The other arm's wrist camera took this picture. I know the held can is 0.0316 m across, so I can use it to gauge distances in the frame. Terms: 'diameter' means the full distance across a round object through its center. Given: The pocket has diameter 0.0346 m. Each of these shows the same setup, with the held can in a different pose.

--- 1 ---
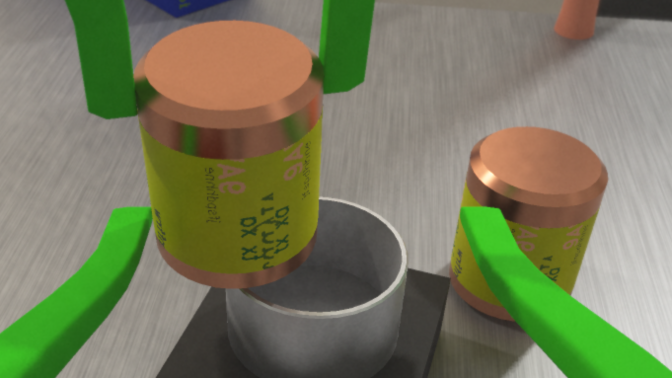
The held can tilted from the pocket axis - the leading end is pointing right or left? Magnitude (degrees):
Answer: 0°

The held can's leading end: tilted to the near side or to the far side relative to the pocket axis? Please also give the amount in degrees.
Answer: far side, 4°
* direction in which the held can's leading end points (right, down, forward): [-0.01, 0.73, 0.69]

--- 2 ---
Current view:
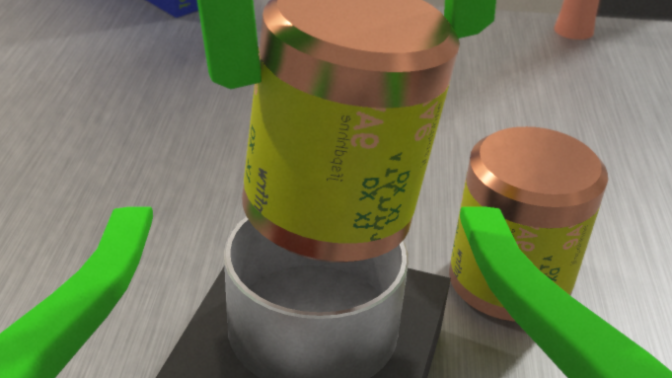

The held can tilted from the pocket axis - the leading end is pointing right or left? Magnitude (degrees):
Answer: left, 6°

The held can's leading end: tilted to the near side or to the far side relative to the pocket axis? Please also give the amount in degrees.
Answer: near side, 2°
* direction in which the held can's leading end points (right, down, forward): [-0.13, 0.78, 0.61]

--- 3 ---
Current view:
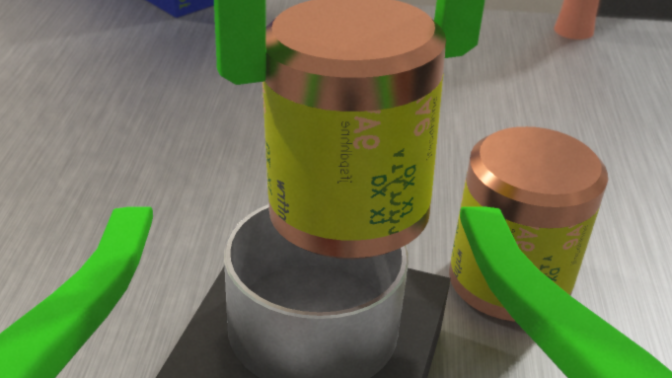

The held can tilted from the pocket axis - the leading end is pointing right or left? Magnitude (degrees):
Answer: right, 2°

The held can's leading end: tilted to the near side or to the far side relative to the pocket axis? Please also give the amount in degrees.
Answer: near side, 3°
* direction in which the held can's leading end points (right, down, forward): [0.02, 0.80, 0.60]

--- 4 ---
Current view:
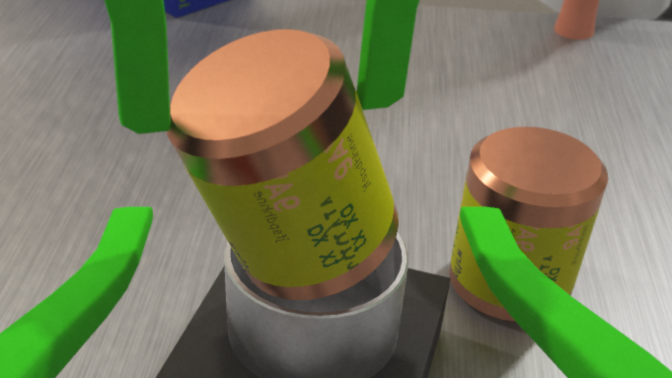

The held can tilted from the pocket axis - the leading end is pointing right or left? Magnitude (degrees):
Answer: right, 19°

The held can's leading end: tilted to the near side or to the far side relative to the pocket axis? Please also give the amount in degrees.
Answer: far side, 7°
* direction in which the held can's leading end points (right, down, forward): [0.32, 0.66, 0.68]
